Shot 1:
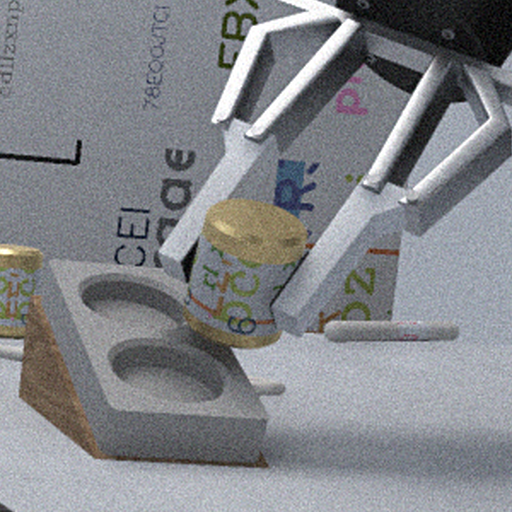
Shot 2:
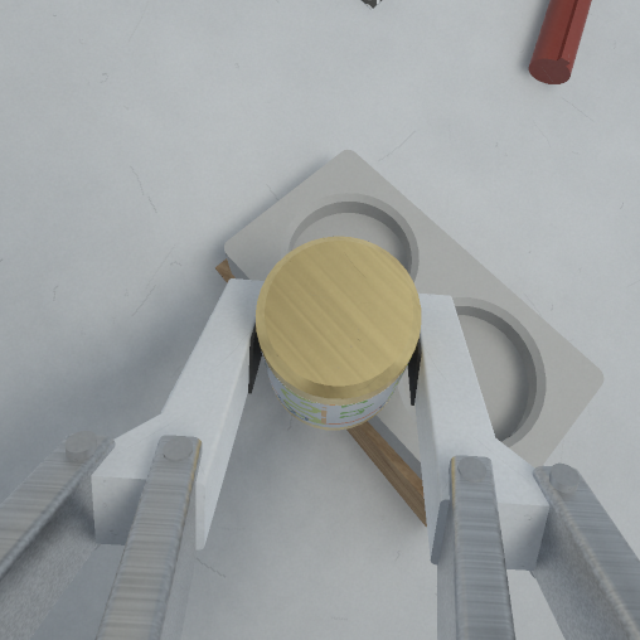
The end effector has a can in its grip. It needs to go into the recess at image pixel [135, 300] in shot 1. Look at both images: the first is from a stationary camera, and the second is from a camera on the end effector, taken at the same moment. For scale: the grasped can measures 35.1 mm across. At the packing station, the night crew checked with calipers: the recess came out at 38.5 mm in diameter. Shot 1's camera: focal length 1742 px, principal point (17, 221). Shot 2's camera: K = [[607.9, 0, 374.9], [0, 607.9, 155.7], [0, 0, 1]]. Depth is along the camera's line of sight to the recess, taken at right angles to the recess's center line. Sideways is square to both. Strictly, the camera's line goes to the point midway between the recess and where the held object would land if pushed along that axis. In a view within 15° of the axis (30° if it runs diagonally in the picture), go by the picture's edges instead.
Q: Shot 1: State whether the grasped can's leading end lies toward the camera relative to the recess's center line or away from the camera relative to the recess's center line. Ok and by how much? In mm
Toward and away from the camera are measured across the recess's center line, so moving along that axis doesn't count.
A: Toward, 16 mm
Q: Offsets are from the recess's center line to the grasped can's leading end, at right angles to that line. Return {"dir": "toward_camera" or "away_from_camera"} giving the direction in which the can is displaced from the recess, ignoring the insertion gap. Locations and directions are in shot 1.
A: {"dir": "toward_camera"}
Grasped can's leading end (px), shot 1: (230, 327)
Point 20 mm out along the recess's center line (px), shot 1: (146, 251)
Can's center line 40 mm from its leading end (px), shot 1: (257, 223)
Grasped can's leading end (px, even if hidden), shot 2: (334, 360)
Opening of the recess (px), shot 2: (471, 370)
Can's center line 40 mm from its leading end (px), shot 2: (339, 311)
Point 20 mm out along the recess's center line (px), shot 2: (487, 351)
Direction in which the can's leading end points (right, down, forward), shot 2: [-0.08, 0.54, 0.84]
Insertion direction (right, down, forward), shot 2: [-0.08, 0.54, 0.84]
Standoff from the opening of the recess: 7 mm
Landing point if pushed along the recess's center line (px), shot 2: (334, 366)
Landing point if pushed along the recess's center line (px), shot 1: (226, 343)
